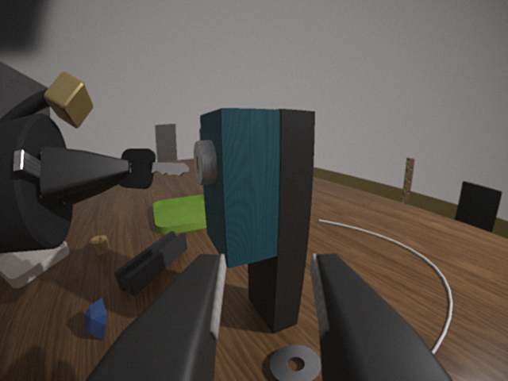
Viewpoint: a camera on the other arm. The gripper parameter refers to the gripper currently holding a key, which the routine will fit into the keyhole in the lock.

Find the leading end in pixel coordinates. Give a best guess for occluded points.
[189, 170]
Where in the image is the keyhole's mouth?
[197, 163]
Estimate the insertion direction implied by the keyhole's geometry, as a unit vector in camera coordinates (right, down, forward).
[0.91, -0.12, 0.40]
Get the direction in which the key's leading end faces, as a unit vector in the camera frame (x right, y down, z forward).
[1.00, 0.06, -0.04]
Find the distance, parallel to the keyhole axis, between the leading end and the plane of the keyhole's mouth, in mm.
6.1 mm
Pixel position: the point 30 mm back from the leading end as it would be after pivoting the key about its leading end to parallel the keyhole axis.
[135, 176]
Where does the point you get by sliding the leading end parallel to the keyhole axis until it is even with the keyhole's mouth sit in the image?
[199, 169]
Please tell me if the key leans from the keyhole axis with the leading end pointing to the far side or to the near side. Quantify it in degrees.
Near side, 27.1°
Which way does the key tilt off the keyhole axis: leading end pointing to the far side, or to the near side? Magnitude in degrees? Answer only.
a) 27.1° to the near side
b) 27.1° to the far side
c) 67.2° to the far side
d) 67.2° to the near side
a
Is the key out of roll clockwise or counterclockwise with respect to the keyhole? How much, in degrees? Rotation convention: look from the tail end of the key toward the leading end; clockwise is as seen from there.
Can't tell exactly from this view: probably between 6.0° clockwise and 30.0° counterclockwise. A closer look or another angle would help.
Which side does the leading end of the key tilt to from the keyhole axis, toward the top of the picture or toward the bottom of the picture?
Down
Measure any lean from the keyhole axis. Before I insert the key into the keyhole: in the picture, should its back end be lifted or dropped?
Dropped
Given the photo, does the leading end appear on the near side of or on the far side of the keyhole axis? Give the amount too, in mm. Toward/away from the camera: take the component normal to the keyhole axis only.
Unclear from this view: somewhere between 11.0 mm to the near side and 3.0 mm to the far side. A closer look or another angle would help.
